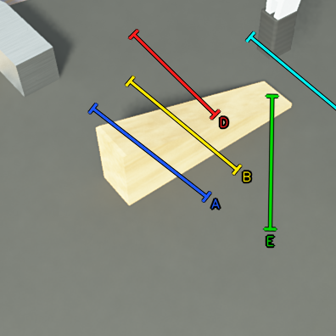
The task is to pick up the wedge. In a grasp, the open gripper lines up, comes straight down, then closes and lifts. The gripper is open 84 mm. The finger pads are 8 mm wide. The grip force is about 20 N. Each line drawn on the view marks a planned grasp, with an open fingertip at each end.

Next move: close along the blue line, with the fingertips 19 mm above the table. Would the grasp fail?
No
